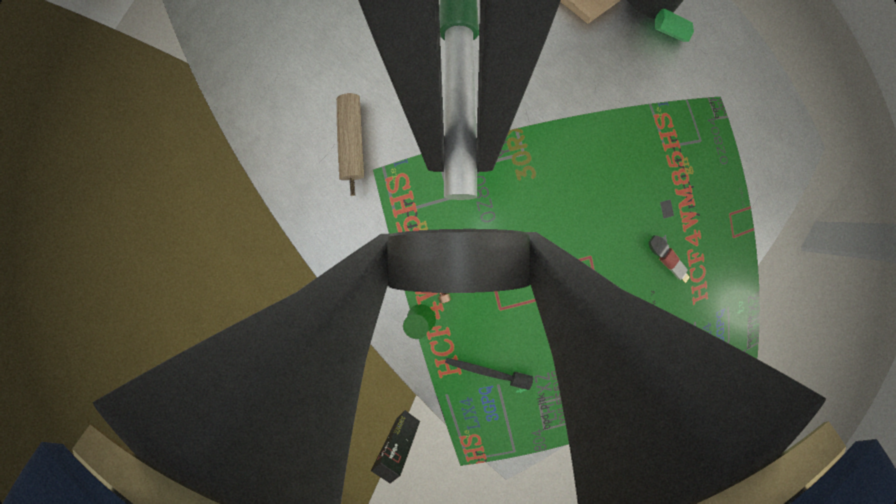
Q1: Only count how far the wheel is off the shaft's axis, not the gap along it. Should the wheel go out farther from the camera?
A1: Yes
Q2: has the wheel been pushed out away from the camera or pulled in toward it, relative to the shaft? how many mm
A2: pulled in toward the camera, 2.9 mm
